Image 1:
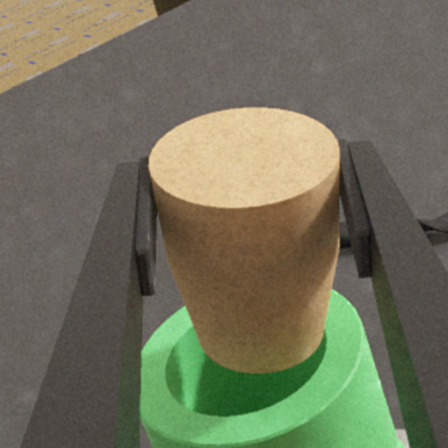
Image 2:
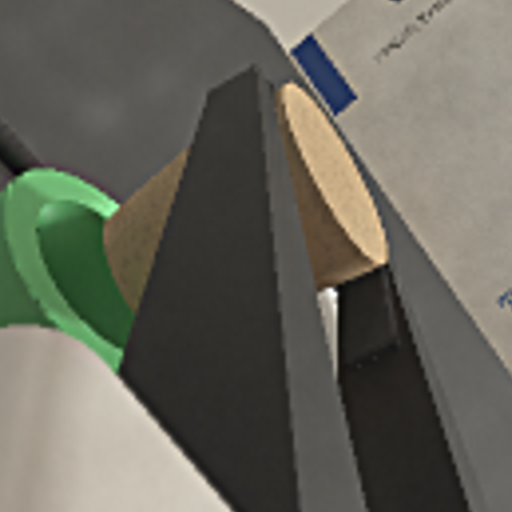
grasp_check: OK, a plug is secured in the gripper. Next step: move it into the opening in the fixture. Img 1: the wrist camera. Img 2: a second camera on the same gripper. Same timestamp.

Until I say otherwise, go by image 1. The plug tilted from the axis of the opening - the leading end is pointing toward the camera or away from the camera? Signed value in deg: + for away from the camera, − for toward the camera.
+2
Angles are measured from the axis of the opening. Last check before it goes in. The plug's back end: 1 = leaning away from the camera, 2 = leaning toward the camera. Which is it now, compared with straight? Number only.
2
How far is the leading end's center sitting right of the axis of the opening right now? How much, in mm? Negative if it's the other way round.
+4.0
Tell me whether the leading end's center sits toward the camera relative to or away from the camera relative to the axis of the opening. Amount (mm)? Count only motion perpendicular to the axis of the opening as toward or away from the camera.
0.8 mm toward
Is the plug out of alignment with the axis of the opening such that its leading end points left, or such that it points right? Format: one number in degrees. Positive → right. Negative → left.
-11
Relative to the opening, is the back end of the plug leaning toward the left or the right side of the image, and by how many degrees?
Toward the right side, 11 degrees
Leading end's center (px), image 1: (260, 330)
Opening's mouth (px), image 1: (244, 354)
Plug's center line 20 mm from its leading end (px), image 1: (251, 236)
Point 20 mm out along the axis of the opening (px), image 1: (212, 265)
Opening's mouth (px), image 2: (106, 275)
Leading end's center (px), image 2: (142, 275)
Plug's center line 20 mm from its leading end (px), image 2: (247, 219)
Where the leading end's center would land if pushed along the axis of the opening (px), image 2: (124, 290)
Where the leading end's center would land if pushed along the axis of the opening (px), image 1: (267, 349)
